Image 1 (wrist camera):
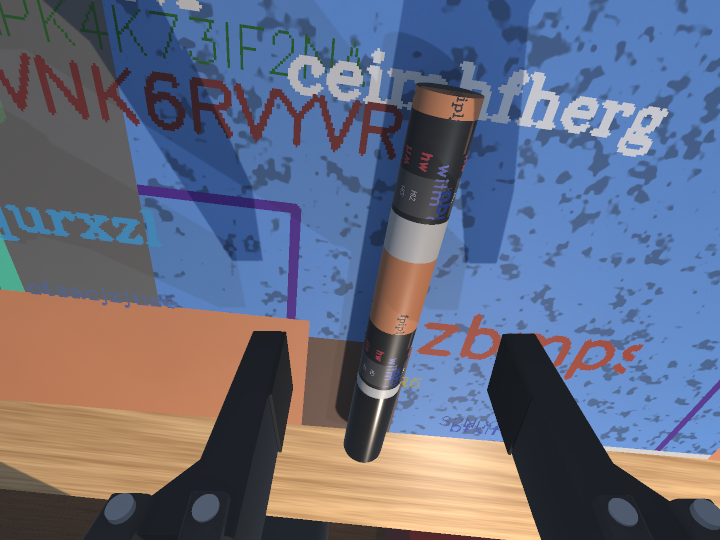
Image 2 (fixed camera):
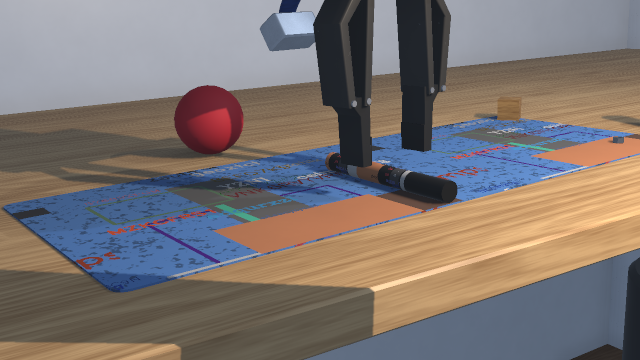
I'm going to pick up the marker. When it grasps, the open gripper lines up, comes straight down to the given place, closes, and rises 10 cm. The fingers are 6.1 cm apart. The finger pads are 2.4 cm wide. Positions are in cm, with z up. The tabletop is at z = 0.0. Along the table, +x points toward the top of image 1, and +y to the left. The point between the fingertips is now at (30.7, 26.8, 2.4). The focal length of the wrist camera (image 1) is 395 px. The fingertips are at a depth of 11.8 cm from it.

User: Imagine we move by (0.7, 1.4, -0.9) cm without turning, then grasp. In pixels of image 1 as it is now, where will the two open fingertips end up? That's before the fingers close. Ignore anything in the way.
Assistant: (247, 324) and (445, 326)

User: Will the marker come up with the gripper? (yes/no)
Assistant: no
